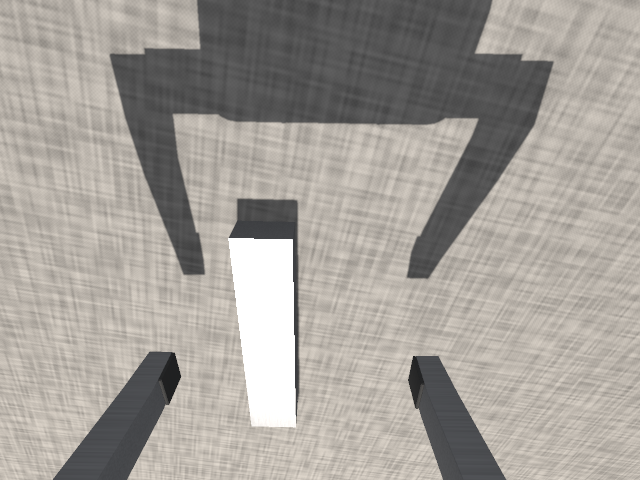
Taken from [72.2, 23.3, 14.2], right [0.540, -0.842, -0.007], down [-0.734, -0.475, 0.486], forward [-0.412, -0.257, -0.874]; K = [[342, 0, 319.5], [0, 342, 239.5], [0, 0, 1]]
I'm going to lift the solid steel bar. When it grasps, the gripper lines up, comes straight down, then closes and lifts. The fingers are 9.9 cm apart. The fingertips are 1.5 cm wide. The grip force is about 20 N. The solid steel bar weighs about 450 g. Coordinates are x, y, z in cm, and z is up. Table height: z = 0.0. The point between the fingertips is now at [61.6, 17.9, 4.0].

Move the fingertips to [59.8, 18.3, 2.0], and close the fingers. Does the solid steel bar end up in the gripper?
No

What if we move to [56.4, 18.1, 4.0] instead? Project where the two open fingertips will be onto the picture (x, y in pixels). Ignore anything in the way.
[135, 425] and [337, 428]

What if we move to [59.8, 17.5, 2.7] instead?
[182, 366] and [385, 369]

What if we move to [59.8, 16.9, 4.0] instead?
[185, 397] and [402, 400]

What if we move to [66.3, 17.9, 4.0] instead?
[225, 291] and [492, 295]

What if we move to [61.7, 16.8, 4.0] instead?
[204, 373] and [432, 377]

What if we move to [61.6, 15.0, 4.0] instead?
[240, 389] and [460, 392]
